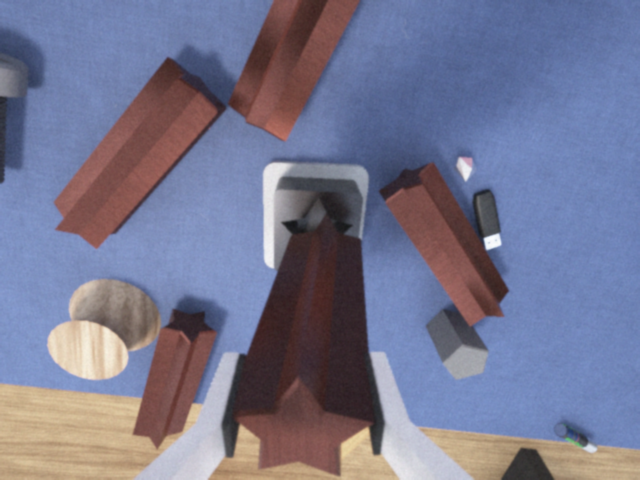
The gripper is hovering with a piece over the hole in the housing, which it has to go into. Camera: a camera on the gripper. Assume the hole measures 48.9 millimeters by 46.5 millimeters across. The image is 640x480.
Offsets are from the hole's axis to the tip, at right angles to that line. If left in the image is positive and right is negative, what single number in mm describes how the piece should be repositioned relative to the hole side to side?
+5.3 mm

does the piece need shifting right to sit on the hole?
no

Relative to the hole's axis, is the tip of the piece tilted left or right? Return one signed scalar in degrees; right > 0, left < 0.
6

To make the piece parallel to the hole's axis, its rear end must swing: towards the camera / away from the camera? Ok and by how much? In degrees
Away, 1°

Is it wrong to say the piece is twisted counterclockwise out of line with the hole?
No

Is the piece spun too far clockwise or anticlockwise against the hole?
anticlockwise

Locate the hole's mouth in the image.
(316, 234)

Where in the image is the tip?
(325, 246)

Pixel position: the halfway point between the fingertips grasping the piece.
(304, 367)

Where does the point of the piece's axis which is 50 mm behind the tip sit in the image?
(319, 289)

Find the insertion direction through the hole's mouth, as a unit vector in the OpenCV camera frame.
[-0.03, -0.42, 0.91]

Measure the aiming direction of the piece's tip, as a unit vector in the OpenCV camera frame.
[0.07, -0.42, 0.91]

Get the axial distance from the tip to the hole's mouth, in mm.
18.0 mm

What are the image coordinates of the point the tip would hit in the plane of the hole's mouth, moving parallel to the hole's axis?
(324, 234)

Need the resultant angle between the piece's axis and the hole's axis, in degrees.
6°
